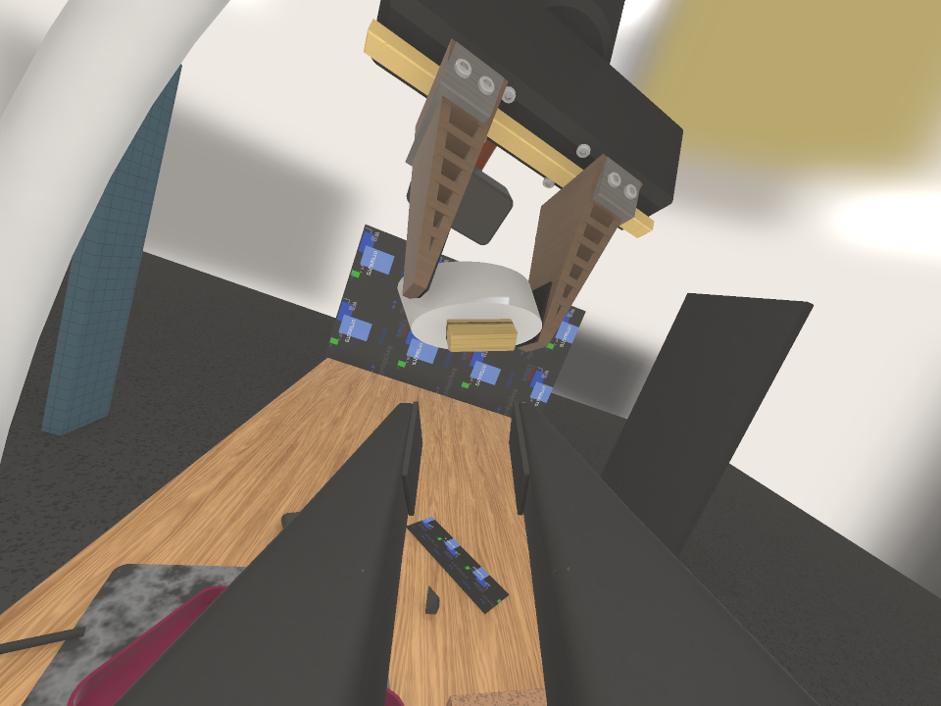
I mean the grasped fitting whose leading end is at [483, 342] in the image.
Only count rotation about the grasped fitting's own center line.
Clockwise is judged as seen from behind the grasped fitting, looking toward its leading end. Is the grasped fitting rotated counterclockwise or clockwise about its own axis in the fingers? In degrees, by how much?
26 degrees clockwise
